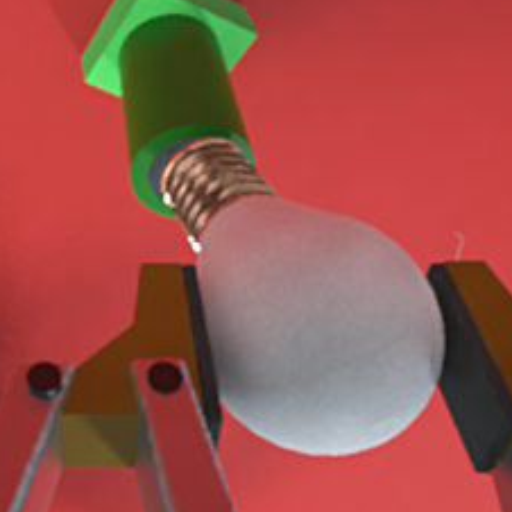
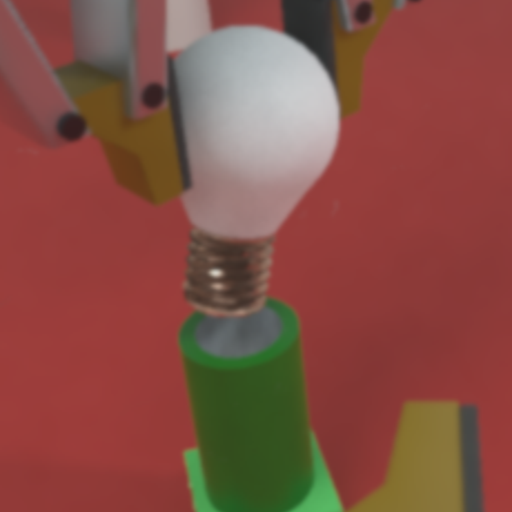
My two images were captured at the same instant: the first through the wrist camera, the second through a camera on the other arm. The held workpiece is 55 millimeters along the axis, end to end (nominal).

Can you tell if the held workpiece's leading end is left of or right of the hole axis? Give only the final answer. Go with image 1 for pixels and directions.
right
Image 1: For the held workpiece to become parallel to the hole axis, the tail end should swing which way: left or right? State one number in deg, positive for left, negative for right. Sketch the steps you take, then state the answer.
Leading end at (200, 171)
50 mm back along its center line: (361, 397)
If it were straight, that would be at (252, 414)
The difference has a component of 112.4 px right
At about 7.62 px/mm, that's 112.4 / 7.62 = 14.8 mm
Its tail end leans asin(14.8 / 50) = 17° that way, so its leading end points left
Final answer: +17
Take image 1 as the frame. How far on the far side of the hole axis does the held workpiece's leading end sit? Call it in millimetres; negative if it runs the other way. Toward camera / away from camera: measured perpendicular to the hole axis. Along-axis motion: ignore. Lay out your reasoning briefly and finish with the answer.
Image 1: leading end at (200, 171), hole at (192, 174)
Image 2: leading end at (223, 301), hole at (238, 329)
Let g be the gap along the axis, d the offset away from image 1's camera, and s the offset to the right in image 1
s ≈ 1.5 mm
In image 1 it looks -0.2 mm out along the axis: 0.67 g + 0.75 d - 0.01 s = -0.2
In image 2 it looks 6.1 mm out along the axis: 0.8 g - 0.4 d + 0.44 s = 6.1
Solving: g = 4.6 mm, d = -4.4 mm
Final answer: -4.4
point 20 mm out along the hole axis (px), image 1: (207, 249)
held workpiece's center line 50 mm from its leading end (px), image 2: (255, 56)
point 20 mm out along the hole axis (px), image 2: (226, 245)
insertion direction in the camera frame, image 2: [0.04, 0.85, 0.52]
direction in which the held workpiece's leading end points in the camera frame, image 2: [-0.16, 0.93, 0.31]
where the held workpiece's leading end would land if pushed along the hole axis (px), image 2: (226, 319)
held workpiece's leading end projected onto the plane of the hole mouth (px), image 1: (197, 156)
